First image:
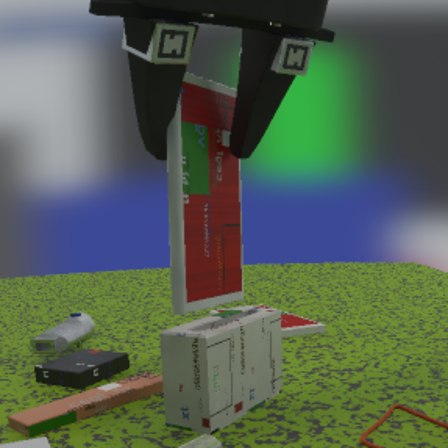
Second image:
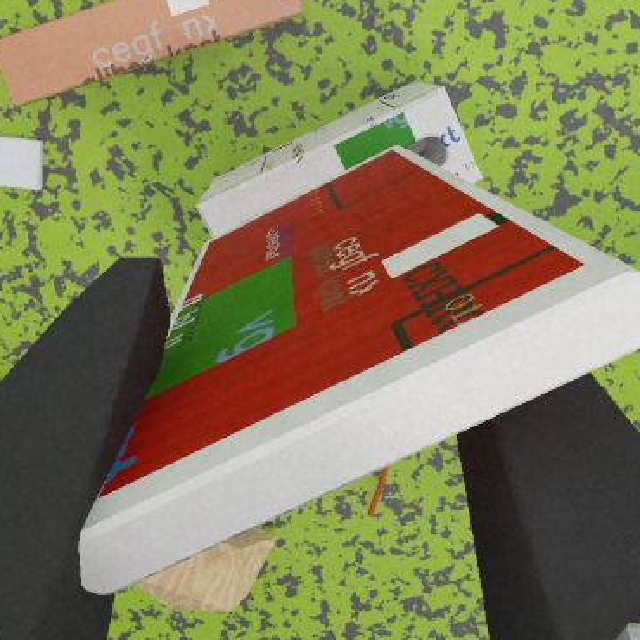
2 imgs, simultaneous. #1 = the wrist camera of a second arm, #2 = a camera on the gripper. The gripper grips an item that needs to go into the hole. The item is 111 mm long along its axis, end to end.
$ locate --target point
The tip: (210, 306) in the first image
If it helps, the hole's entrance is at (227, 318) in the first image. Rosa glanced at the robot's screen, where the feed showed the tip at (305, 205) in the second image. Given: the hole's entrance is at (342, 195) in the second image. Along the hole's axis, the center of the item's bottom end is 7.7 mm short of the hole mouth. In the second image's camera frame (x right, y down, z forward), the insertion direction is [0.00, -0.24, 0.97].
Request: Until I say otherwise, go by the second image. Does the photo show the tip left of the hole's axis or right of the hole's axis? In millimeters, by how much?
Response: 10 mm left

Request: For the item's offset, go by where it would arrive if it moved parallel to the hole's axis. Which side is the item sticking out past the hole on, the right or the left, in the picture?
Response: left
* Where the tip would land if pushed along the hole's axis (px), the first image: (211, 321)

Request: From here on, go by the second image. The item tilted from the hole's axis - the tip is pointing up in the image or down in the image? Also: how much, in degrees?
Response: 1.4° down

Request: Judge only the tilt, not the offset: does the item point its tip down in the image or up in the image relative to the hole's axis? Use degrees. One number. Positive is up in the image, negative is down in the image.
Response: -1.4
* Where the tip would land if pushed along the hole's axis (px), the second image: (304, 199)

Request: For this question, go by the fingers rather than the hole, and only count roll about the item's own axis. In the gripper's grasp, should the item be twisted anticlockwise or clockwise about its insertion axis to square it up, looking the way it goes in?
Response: Clockwise
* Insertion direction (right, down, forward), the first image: [0.03, 0.96, 0.28]
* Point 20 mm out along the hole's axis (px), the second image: (347, 212)
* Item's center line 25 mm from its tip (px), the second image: (309, 227)

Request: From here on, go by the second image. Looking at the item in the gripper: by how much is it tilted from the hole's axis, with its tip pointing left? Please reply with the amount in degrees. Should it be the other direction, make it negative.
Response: +1.5
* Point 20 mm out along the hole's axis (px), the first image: (225, 279)
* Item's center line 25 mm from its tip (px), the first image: (209, 255)

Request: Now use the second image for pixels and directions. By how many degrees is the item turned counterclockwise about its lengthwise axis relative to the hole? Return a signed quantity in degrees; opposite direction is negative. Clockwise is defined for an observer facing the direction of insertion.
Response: +1.2
